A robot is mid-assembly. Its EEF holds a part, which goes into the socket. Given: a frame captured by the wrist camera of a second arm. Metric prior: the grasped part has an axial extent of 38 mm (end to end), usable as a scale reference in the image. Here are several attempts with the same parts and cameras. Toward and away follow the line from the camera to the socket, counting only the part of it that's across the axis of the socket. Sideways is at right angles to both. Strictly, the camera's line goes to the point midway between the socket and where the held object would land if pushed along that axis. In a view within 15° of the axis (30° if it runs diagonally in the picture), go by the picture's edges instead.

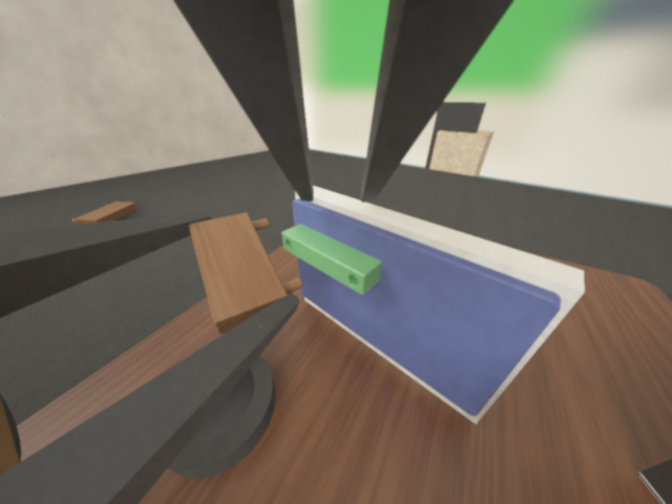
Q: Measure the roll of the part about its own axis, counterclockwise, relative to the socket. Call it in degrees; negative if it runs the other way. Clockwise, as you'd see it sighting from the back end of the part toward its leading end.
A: -16
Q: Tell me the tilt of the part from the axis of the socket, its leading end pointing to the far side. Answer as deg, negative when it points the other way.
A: -13
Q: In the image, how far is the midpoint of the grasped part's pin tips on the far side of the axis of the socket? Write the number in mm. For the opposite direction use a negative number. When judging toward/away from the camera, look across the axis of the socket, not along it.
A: +13.0
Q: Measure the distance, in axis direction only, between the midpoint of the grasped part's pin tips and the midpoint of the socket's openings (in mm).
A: 7.0 mm

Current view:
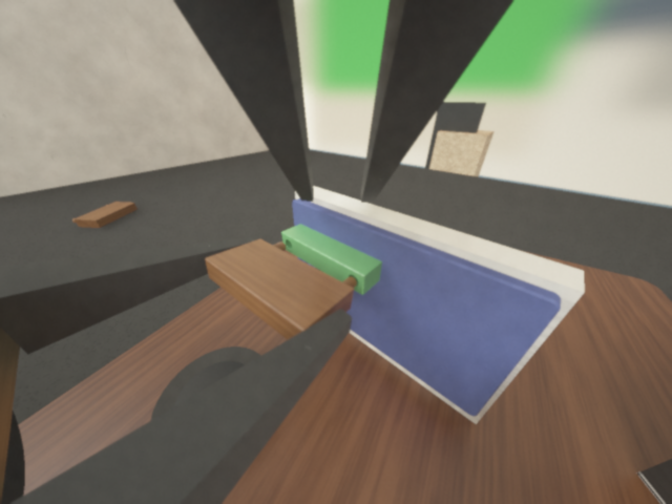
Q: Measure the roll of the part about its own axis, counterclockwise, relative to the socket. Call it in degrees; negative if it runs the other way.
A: -1
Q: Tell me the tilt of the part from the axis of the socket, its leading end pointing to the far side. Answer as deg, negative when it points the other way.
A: +8
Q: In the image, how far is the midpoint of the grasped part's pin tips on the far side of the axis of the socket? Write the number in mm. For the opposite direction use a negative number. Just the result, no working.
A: -0.2
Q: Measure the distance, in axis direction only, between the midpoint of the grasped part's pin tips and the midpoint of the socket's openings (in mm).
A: 2.1 mm

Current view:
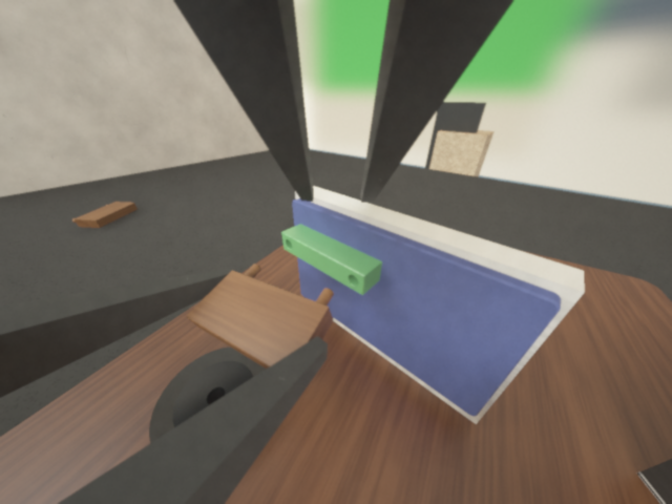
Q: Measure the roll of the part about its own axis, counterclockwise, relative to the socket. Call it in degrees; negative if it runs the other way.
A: +3
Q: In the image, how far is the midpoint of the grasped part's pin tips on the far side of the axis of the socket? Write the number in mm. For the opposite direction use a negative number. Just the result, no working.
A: +8.2
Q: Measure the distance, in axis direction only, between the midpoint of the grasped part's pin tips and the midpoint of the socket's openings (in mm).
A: 13.5 mm

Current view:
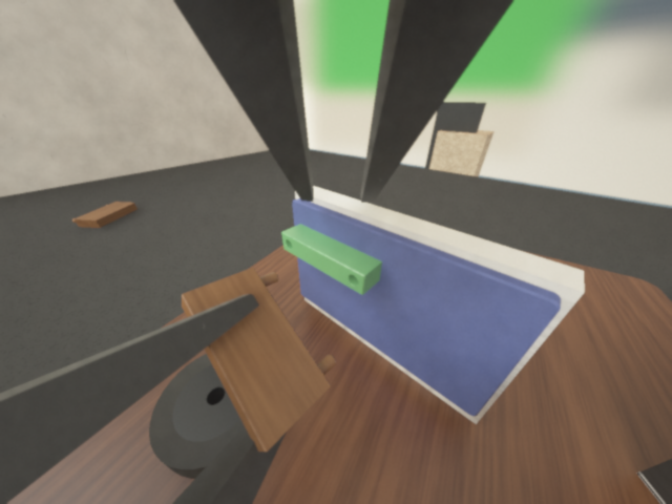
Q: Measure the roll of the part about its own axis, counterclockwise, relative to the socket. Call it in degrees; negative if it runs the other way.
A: -29
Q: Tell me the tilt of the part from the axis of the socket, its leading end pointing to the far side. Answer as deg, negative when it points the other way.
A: +5
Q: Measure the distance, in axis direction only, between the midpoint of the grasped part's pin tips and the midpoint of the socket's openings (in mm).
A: 20.7 mm

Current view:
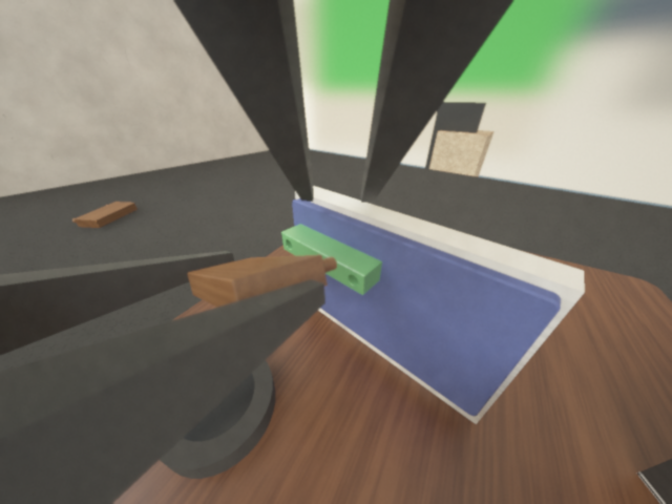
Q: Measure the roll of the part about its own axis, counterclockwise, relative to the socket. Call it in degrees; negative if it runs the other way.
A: +27
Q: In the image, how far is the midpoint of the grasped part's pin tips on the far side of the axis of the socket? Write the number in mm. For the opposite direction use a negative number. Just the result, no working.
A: -6.2
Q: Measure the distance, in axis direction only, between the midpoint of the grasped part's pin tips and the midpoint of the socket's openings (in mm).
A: 12.8 mm

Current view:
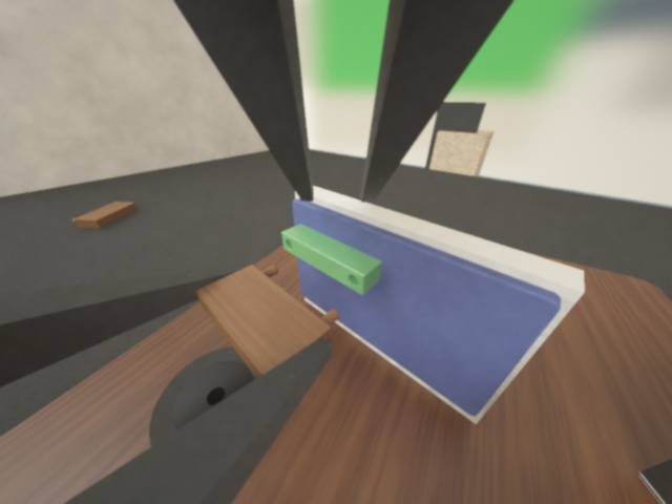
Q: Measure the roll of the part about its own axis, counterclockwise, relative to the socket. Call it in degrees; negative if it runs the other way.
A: 0
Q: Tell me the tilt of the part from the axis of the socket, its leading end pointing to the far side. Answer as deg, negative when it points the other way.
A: -1
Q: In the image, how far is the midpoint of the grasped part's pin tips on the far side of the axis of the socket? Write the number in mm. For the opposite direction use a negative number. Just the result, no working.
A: +7.4
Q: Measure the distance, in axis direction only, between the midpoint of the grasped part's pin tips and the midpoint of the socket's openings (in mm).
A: 11.5 mm

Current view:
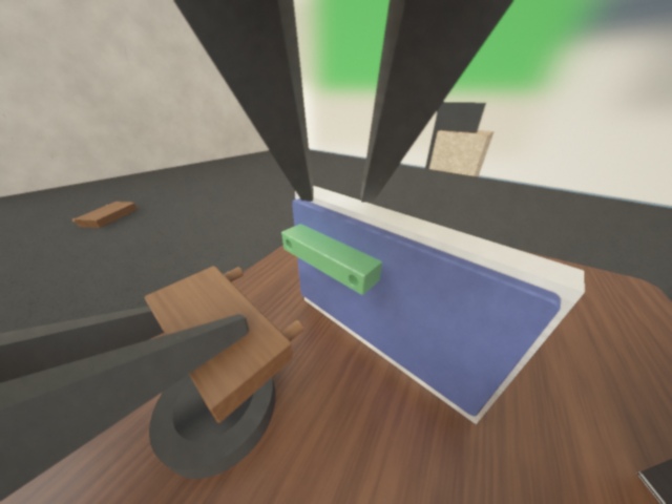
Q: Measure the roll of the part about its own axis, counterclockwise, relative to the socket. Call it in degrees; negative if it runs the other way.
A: -4
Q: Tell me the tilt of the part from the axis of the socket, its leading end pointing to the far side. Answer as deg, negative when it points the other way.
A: 0
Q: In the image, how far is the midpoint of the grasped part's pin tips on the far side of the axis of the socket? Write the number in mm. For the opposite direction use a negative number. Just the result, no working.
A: +8.3
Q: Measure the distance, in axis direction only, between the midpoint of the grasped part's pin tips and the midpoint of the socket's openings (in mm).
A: 27.4 mm

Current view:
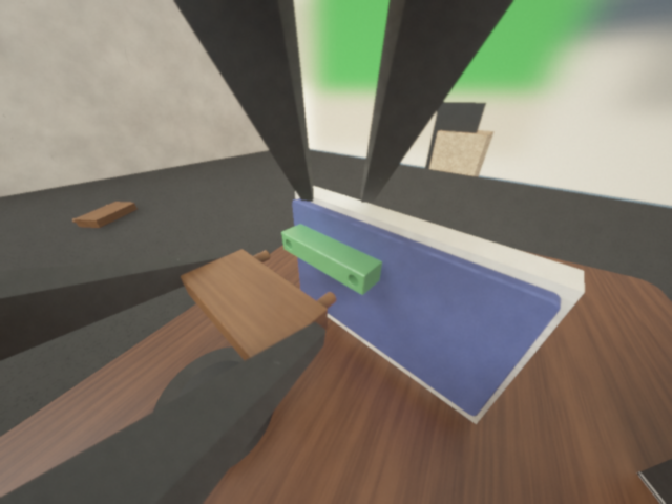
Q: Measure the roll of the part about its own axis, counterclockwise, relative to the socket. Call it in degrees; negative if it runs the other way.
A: 0
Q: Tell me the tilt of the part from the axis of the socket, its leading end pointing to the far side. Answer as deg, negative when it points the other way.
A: 0
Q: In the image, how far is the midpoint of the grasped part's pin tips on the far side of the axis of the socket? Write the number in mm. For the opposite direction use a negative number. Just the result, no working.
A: 0.0
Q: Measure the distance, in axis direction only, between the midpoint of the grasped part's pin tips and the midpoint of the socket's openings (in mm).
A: 13.6 mm
